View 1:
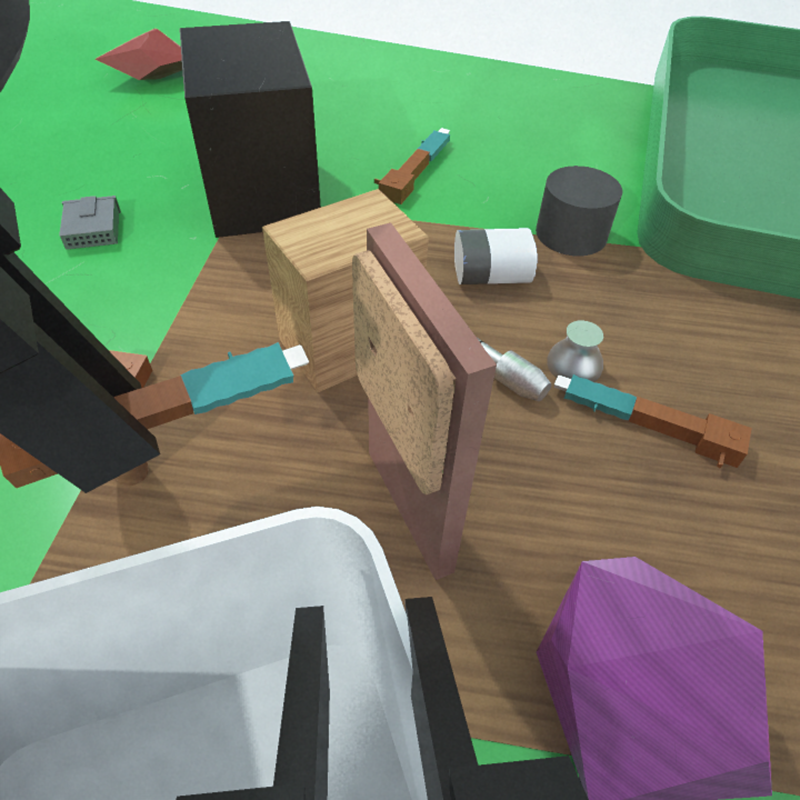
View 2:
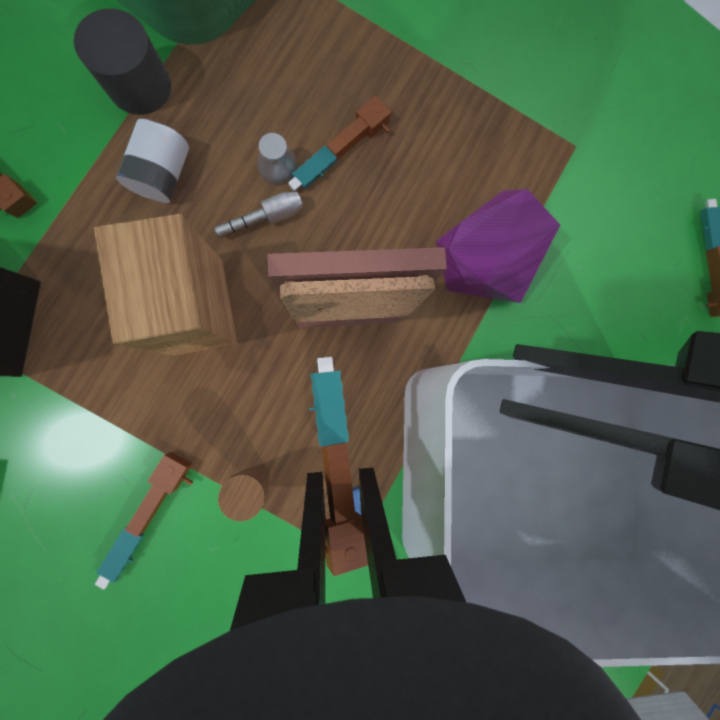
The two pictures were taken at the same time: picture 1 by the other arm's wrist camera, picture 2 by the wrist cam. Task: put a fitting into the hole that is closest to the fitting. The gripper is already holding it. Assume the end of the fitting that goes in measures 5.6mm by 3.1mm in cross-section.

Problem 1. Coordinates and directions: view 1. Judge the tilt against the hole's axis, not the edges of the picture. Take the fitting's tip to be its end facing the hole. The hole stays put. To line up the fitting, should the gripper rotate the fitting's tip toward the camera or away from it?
Rotate the tip 3° toward the camera.

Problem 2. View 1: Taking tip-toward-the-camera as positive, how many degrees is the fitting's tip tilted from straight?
-3 degrees

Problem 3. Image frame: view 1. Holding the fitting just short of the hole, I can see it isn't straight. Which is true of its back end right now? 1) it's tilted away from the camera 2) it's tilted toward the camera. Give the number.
2

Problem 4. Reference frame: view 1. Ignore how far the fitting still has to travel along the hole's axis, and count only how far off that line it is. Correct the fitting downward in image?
Yes

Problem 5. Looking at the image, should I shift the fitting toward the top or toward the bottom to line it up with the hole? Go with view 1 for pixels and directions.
Shift it toward the bottom of the image.

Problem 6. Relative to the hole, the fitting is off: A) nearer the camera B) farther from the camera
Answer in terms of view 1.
A

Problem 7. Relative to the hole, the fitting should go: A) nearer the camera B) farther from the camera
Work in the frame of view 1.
B

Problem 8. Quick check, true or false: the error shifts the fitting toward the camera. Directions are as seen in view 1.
True

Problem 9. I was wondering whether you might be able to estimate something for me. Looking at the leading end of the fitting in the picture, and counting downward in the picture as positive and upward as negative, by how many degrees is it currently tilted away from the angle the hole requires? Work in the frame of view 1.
-2°

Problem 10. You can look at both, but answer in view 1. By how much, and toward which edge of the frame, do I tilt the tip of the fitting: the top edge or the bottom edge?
2° toward the bottom edge
